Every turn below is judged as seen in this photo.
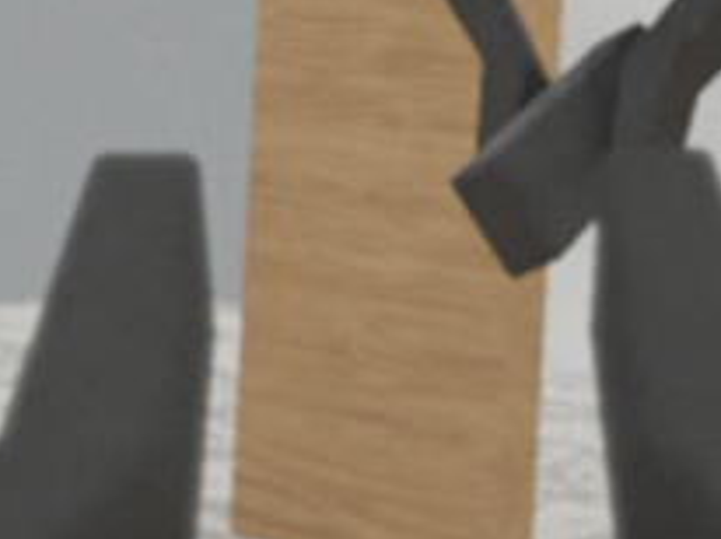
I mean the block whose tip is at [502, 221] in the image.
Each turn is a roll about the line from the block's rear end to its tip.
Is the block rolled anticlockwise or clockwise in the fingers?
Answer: anticlockwise
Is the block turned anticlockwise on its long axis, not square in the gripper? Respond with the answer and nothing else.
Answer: yes
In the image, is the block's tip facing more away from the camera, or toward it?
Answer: toward
